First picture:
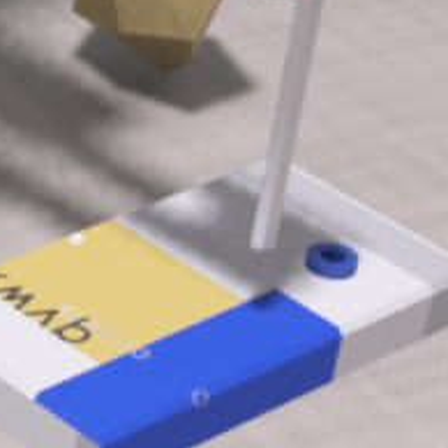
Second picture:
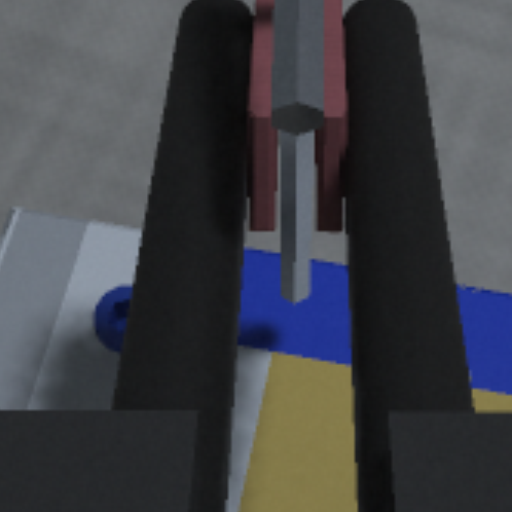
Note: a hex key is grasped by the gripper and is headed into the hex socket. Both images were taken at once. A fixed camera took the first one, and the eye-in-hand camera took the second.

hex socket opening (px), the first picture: (333, 255)
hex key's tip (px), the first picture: (262, 244)
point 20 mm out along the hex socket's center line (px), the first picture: (361, 126)
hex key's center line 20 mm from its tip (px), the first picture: (289, 107)
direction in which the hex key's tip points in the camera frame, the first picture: [-0.07, 0.79, 0.61]
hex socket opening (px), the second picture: (126, 314)
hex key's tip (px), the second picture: (294, 289)
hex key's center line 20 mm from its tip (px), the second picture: (296, 191)
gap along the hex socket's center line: 9.0 mm
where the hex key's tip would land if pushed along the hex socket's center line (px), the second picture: (294, 327)
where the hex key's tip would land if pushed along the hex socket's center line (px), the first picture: (250, 302)
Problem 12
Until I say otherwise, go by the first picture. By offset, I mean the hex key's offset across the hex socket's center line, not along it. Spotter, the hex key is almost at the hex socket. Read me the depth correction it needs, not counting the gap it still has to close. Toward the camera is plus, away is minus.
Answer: -16.3 mm
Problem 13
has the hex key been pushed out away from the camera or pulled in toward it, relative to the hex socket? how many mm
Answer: pulled in toward the camera, 16.3 mm
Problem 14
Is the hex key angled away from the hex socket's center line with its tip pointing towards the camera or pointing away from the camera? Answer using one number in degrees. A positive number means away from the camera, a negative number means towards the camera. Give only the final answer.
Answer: 0
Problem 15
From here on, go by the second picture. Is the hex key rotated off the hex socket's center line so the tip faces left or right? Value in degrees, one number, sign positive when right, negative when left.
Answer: 0
